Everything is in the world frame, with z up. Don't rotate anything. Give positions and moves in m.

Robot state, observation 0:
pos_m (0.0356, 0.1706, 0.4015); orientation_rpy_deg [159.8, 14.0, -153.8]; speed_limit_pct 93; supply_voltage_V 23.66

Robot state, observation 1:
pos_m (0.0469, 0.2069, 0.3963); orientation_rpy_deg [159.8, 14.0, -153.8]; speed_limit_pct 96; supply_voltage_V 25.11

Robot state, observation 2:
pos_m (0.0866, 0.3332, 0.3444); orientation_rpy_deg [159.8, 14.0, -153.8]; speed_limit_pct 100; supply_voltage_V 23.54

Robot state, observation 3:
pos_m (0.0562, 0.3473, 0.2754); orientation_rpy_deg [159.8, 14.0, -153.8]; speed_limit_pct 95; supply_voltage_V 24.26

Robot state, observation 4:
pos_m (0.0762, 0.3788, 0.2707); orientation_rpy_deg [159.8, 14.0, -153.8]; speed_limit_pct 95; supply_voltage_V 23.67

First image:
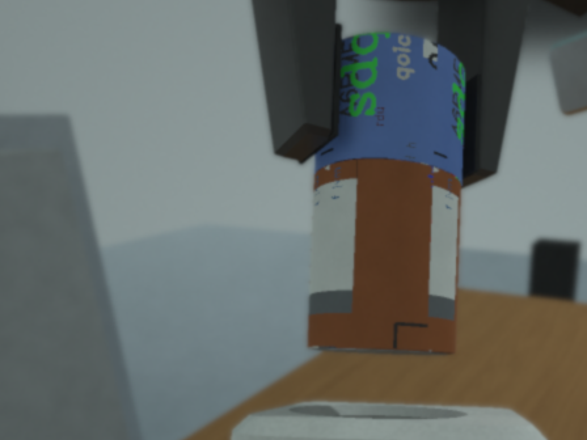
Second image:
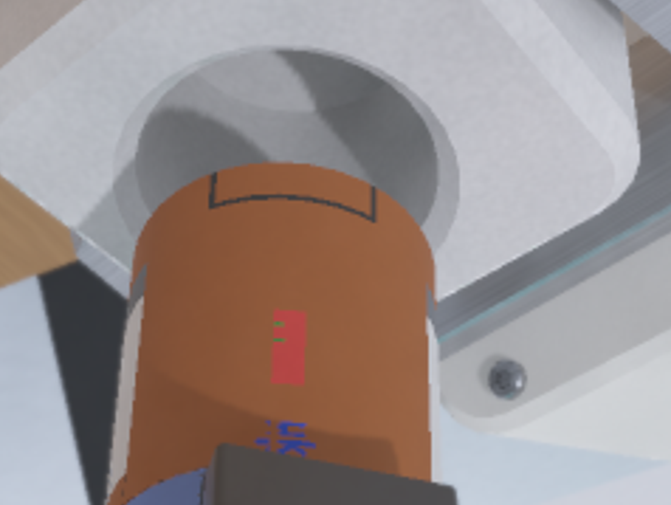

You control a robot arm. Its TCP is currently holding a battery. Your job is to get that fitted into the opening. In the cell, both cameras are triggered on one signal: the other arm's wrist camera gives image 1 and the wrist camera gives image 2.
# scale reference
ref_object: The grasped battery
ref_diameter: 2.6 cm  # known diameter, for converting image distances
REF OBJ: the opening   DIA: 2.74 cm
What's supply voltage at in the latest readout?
23.67 V
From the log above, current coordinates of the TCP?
(0.0762, 0.3788, 0.2707)
